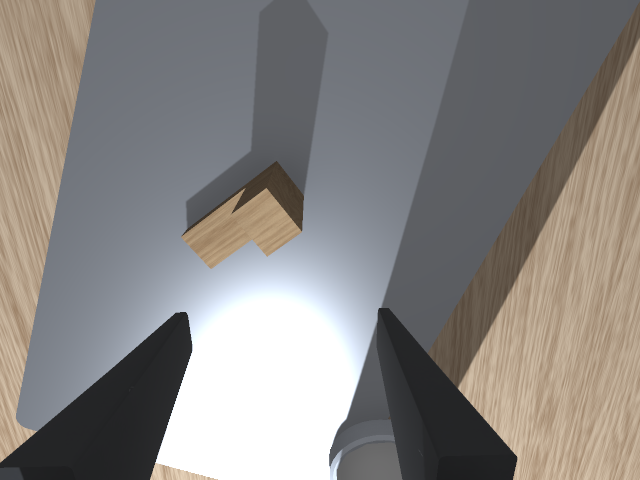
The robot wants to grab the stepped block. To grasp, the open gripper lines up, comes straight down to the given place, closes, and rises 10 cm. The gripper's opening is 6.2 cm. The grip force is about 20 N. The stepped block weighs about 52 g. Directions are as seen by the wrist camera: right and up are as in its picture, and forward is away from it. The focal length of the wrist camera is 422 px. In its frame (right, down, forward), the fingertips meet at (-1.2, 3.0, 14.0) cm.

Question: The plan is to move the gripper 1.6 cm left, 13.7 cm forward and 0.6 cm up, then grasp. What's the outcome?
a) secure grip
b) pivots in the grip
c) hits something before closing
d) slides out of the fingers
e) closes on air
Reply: e

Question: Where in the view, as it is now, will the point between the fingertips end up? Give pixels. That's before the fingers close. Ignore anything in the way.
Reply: (277, 275)

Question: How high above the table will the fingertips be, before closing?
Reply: 4.2 cm
